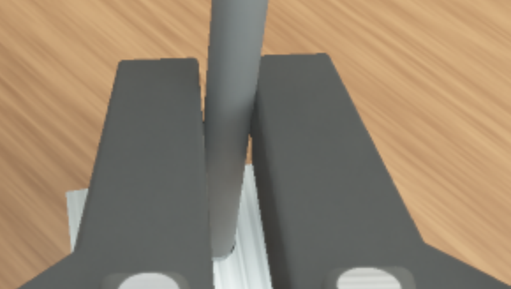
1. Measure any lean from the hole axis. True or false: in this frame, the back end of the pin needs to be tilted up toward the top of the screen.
False
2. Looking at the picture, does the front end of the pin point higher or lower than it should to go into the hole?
lower
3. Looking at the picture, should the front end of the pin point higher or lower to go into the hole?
higher
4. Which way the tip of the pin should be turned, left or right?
It should be turned to the right.
